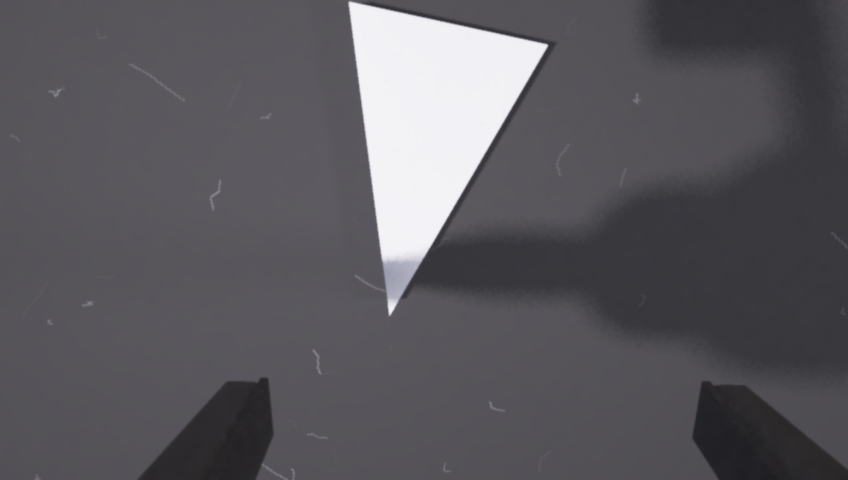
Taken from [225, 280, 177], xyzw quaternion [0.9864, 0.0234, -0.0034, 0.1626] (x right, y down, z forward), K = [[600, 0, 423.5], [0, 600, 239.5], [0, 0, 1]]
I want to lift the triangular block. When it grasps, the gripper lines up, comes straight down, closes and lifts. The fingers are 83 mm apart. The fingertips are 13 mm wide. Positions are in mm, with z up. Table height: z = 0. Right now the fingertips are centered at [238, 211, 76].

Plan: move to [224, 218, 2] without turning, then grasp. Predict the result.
It's held firmly, and lifts cleanly.

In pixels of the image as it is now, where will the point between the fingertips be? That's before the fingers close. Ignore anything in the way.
[418, 245]

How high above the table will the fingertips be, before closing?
2 mm

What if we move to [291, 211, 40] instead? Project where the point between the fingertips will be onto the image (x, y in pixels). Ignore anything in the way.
[681, 334]
